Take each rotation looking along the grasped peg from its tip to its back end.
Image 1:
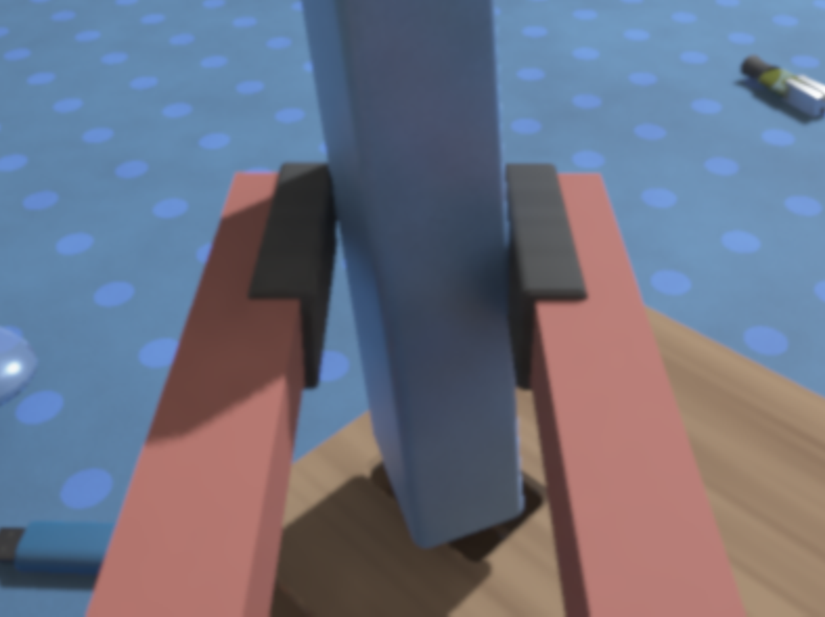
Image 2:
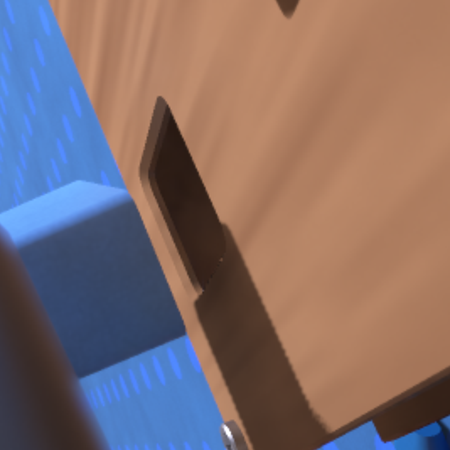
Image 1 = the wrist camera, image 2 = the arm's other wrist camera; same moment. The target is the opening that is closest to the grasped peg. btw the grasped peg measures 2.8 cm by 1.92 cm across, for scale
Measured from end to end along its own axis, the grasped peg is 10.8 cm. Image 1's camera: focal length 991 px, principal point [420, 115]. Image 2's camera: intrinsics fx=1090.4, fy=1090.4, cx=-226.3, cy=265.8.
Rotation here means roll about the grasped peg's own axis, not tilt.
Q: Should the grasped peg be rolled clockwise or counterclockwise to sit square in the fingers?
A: Counterclockwise
